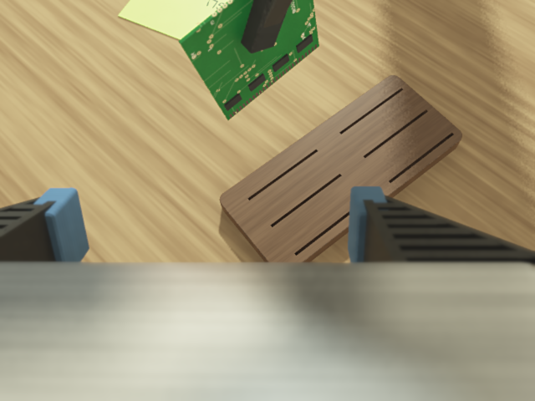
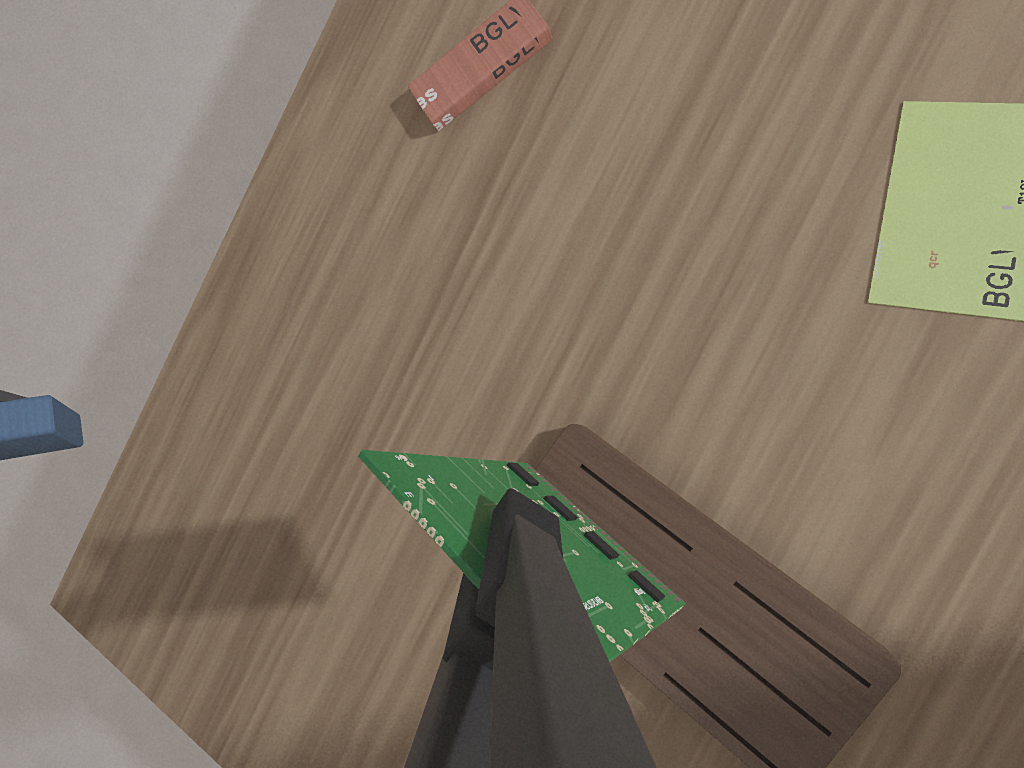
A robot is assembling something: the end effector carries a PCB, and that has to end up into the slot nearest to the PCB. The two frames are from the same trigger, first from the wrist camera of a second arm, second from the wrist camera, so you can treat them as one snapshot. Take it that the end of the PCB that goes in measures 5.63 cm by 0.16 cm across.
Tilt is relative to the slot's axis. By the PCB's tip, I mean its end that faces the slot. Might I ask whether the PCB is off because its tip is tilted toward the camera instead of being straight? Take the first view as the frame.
No

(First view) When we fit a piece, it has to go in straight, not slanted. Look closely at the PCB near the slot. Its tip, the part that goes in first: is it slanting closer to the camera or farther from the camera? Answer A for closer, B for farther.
B

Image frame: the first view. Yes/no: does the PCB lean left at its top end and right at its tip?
yes

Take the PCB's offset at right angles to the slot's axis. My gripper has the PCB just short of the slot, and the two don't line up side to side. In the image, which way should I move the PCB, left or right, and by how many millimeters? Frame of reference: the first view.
Right, 2.5 mm
